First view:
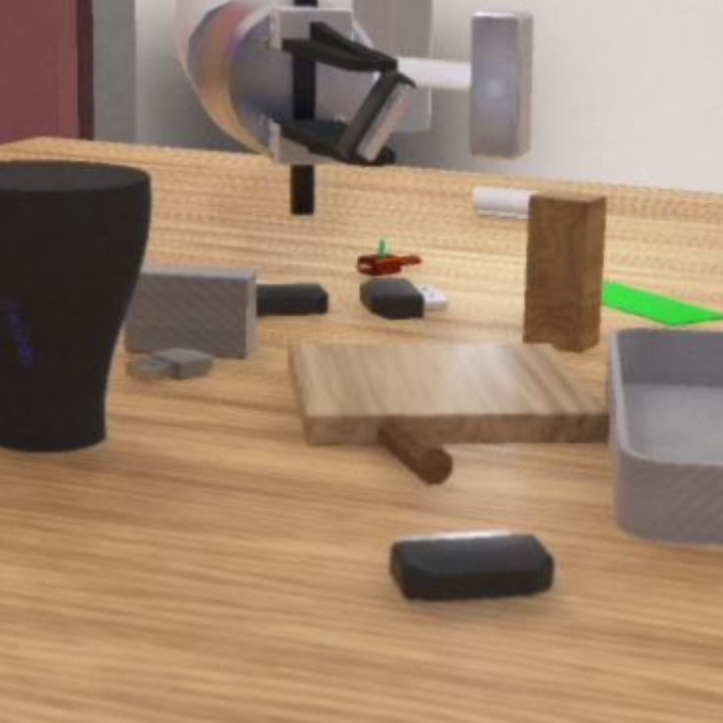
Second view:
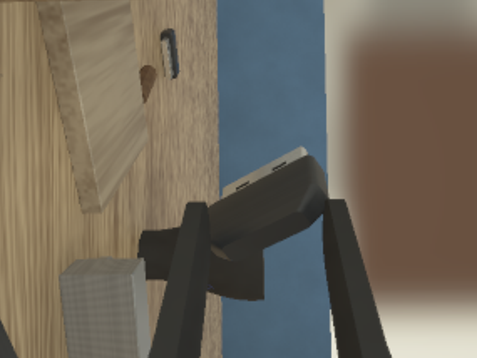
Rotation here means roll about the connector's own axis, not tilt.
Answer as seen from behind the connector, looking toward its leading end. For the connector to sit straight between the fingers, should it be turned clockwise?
yes
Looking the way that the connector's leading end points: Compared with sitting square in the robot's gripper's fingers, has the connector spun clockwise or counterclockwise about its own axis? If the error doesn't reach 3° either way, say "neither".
counterclockwise
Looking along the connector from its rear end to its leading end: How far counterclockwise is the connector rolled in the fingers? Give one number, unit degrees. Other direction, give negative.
31.6
